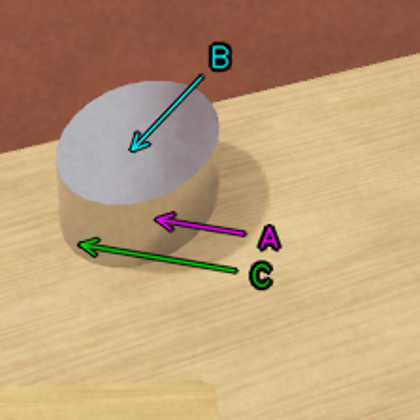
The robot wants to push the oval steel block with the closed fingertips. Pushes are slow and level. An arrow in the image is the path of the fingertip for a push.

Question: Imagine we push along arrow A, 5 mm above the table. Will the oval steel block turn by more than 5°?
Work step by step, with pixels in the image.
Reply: The push goes from (243, 233) to (157, 219).
In the image, it goes mostly left.
The center of mass is at (140, 168). Projected to the push's height, it's at (140, 187).
The push's line passes below the center of mass.
Pushing left, below the center of mass, turns it clockwise.
Answer: Yes
